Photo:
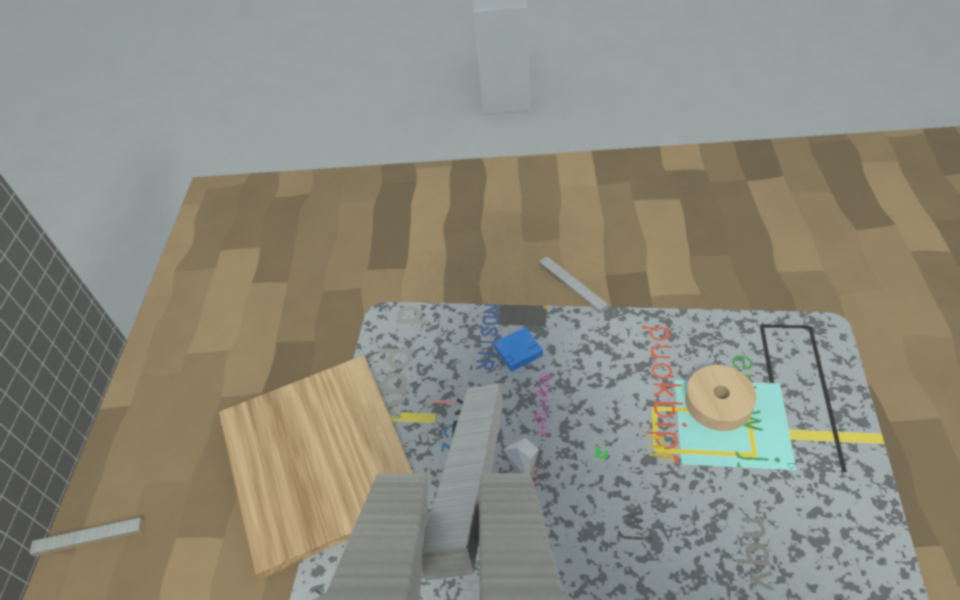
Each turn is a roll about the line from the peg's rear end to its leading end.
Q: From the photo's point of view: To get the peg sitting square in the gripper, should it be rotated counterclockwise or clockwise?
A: Clockwise
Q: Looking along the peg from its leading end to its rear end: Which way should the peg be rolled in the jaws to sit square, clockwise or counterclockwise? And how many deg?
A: 13° counterclockwise
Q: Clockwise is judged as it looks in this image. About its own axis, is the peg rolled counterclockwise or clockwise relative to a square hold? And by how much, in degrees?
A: 13° counterclockwise
